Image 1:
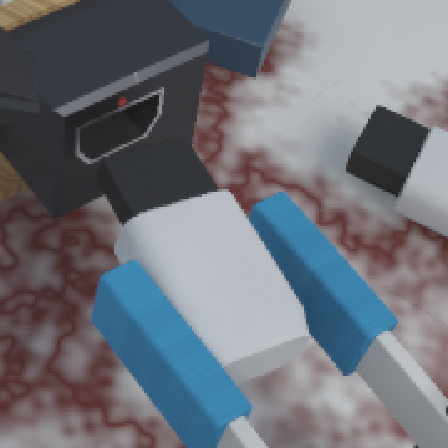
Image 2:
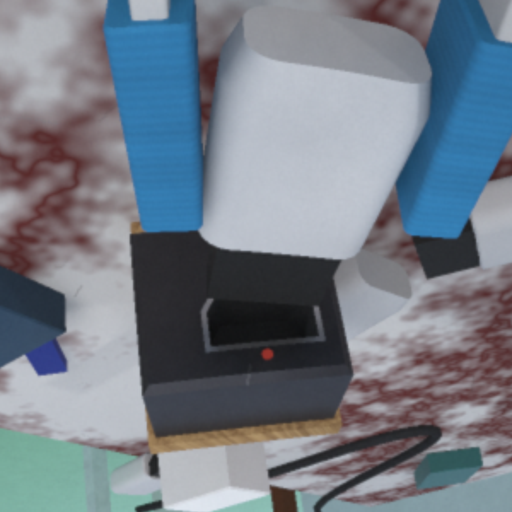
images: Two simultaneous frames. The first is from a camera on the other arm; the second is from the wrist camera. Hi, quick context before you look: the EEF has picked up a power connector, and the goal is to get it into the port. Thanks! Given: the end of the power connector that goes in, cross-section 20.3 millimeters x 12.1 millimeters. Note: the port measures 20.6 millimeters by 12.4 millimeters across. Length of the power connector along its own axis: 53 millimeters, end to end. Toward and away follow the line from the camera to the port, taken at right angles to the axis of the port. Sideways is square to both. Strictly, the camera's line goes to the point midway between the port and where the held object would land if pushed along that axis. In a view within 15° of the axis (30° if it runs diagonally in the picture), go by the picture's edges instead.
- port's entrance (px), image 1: [119, 129]
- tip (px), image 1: [138, 163]
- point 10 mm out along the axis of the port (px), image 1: [146, 159]
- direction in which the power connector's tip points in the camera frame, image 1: [-0.42, -0.82, 0.39]
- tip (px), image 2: [261, 275]
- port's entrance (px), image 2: [260, 312]
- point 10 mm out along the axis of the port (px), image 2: [263, 286]
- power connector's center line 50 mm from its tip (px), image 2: [333, 56]
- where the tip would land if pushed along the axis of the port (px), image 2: [259, 296]
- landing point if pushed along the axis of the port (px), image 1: [117, 140]

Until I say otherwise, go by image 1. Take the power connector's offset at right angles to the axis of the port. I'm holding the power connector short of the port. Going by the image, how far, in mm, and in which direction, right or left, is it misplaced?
2 mm, left

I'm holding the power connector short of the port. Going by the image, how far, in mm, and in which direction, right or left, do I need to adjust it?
2 mm, right

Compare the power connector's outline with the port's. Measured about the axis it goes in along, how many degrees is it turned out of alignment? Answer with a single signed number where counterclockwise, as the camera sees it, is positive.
-6 degrees

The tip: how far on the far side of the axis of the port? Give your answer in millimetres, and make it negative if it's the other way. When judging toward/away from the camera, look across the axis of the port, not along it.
3
